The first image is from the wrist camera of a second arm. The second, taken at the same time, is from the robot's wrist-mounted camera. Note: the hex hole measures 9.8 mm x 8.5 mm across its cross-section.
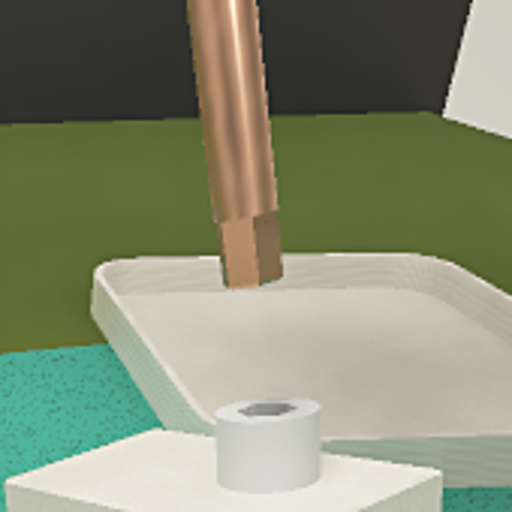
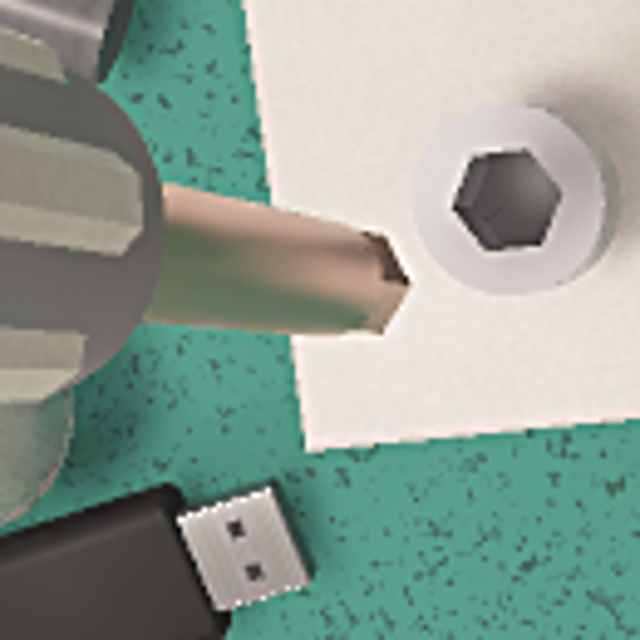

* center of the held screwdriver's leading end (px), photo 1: [253, 284]
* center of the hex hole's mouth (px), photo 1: [267, 409]
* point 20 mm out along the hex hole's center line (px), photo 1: [264, 287]
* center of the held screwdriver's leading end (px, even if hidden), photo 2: [358, 283]
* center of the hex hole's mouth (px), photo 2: [506, 200]
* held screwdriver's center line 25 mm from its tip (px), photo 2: [269, 270]
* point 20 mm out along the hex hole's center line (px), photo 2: [467, 202]
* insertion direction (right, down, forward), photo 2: [0.37, 0.07, 0.93]
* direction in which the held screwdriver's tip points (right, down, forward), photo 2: [0.41, 0.15, 0.90]
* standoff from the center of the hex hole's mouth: 22.1 mm
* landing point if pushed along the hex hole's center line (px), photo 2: [410, 274]
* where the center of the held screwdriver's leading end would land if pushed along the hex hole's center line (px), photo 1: [256, 426]
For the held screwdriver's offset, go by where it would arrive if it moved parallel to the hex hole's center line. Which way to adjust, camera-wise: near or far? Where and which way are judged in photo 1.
Far.
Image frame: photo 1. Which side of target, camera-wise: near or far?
Near.
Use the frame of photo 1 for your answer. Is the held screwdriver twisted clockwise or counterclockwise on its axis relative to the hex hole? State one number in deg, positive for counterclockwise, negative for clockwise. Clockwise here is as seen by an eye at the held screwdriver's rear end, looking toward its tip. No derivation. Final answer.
-9
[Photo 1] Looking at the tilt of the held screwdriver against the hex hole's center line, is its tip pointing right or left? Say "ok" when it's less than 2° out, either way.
right
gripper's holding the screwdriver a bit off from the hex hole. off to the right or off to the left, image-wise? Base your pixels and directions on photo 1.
to the left
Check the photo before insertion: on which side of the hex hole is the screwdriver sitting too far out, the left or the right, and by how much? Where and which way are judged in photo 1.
The left, 1.7 mm
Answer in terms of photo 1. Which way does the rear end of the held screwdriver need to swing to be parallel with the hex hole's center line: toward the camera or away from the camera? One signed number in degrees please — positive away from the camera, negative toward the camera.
-1
